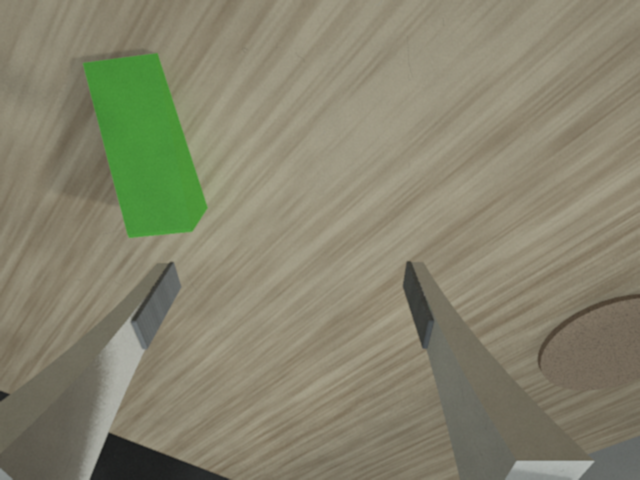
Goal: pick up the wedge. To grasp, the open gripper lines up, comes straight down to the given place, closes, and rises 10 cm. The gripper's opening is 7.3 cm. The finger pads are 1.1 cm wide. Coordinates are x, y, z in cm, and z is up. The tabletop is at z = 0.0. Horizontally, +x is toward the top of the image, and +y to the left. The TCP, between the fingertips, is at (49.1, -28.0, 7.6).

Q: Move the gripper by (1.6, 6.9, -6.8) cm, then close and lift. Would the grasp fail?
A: No
